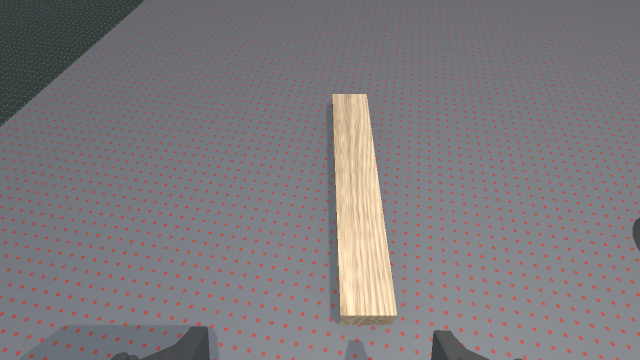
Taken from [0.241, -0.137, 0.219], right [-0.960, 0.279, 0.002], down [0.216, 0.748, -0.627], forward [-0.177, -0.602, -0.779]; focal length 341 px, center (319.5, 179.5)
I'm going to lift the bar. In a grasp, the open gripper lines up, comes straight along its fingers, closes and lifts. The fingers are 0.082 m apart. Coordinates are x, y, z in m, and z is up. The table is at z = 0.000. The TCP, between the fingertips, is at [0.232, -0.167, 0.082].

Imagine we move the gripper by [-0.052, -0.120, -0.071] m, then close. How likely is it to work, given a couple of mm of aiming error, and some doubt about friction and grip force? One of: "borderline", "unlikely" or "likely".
likely

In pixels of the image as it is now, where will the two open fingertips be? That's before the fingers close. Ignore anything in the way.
[287, 186] and [394, 187]

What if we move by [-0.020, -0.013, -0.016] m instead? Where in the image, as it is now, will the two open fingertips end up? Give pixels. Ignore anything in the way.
[263, 310] and [449, 313]

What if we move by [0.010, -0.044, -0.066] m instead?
[213, 301] and [351, 303]

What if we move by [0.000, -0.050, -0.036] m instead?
[218, 267] and [370, 269]
